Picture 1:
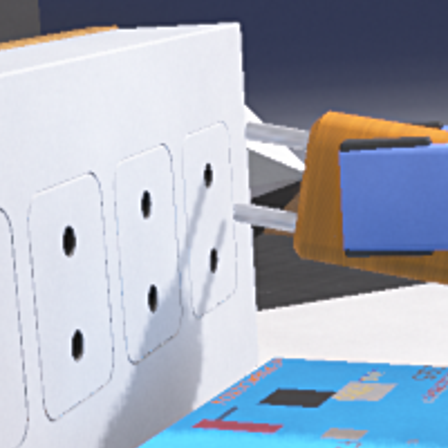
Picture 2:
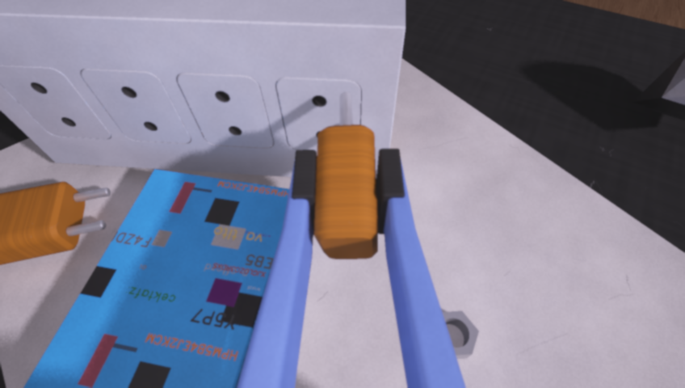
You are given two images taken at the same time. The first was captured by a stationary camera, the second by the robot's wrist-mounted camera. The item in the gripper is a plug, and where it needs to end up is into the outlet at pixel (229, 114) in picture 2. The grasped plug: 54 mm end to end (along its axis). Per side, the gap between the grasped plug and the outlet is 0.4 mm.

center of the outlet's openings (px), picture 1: (149, 252)
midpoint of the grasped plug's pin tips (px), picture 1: (240, 171)
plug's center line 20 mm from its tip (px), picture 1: (327, 186)
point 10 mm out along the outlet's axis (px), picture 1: (197, 252)
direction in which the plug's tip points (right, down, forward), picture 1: [-0.95, -0.19, 0.24]
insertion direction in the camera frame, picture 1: [-0.93, -0.01, 0.37]
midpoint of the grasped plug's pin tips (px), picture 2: (347, 110)
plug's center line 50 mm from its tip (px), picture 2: (348, 238)
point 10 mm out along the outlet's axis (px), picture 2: (222, 132)
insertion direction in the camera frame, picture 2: [0.09, -0.82, 0.56]
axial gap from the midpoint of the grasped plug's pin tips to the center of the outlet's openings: 3.7 mm
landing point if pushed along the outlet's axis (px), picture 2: (348, 104)
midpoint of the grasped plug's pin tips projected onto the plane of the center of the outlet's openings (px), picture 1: (224, 171)
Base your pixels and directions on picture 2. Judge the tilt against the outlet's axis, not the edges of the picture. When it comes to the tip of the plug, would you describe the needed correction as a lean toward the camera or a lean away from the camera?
Away
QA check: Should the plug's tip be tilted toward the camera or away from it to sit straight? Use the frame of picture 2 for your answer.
The tip should be tilted 9.7° away from the camera.
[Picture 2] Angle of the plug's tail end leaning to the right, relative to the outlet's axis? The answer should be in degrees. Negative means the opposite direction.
8.2
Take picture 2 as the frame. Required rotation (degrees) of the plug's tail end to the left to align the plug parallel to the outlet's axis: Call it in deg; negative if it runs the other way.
8.2
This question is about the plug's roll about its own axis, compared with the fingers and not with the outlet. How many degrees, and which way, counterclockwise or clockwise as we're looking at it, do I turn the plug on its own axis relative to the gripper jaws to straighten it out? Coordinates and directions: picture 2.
3.9 degrees clockwise
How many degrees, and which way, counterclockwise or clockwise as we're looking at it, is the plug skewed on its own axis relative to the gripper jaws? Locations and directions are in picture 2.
3.9 degrees counterclockwise
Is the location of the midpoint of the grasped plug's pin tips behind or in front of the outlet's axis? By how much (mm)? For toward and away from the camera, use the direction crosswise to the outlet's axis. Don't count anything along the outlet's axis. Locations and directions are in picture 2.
in front, 24.1 mm
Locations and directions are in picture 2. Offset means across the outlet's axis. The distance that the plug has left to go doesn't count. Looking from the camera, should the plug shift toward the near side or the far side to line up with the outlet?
Far side
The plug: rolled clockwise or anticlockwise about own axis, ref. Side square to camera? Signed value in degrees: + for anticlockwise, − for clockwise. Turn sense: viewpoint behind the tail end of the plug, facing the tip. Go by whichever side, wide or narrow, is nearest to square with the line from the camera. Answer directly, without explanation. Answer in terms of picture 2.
4.1
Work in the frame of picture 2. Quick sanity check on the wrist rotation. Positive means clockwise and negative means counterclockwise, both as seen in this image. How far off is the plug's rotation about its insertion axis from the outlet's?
-3.2°
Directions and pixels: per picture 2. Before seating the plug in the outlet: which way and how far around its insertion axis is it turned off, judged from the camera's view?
counterclockwise 3.2°
